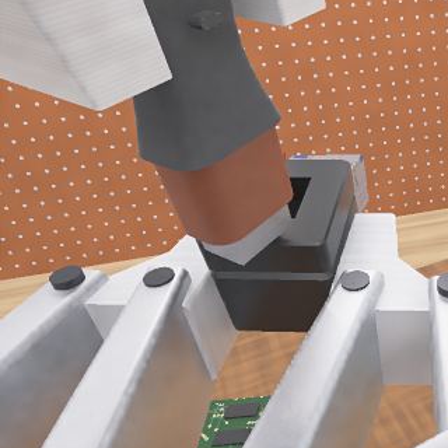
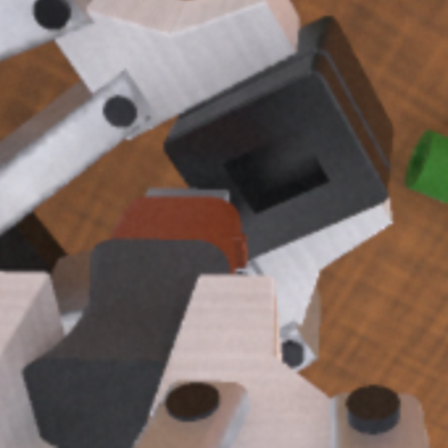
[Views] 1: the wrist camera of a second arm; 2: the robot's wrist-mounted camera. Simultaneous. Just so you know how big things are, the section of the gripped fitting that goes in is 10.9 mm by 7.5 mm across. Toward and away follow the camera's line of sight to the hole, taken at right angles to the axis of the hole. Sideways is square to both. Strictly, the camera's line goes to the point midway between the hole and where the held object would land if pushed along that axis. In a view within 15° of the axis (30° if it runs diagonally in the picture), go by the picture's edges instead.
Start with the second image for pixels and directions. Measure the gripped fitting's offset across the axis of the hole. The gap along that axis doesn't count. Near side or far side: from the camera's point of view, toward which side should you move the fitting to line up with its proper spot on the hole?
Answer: Near side
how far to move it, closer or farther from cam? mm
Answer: closer, 10 mm
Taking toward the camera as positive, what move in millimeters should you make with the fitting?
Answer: 10 mm
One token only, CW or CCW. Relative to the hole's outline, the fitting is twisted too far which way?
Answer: CW
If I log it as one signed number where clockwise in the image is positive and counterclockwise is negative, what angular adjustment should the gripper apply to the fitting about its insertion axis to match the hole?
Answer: -26°
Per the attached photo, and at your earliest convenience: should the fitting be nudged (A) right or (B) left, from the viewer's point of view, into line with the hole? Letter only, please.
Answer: A
